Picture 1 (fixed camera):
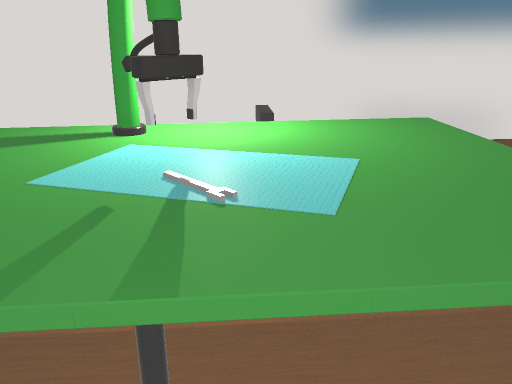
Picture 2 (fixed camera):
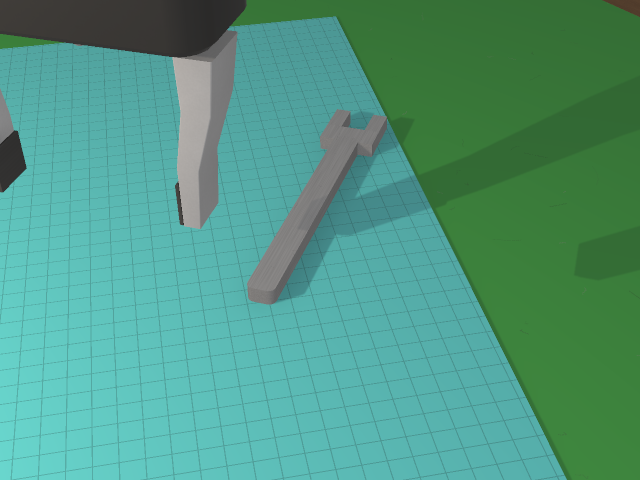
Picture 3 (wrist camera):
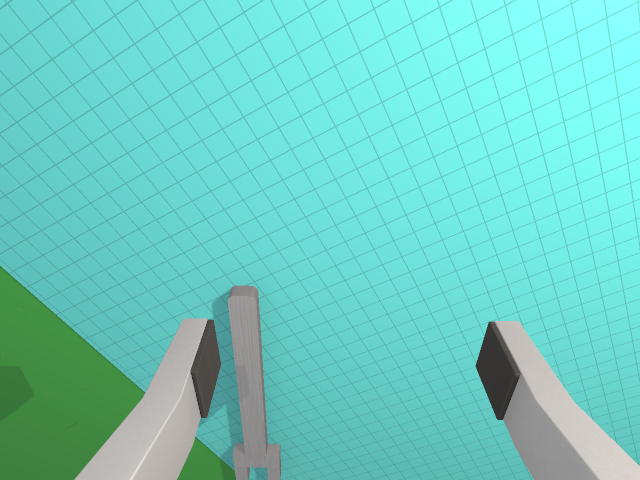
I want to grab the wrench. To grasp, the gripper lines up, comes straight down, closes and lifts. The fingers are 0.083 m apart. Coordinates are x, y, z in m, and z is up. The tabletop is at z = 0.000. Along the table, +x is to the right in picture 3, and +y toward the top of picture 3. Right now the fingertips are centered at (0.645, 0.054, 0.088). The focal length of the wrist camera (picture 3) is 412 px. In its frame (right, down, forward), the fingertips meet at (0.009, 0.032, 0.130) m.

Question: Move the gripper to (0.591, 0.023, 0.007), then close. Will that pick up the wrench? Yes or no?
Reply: No

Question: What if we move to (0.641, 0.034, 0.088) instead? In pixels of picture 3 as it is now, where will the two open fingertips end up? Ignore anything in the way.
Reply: (216, 384) and (459, 386)

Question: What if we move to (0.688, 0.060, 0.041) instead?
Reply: (348, 247) and (554, 248)

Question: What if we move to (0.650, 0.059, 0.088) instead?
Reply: (231, 332) and (501, 335)

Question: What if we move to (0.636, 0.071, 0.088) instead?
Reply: (181, 301) and (463, 304)

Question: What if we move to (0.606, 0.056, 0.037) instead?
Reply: (149, 249) and (348, 251)

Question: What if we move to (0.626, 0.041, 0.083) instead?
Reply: (171, 360) and (414, 362)

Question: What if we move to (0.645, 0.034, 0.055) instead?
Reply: (241, 319) and (444, 320)
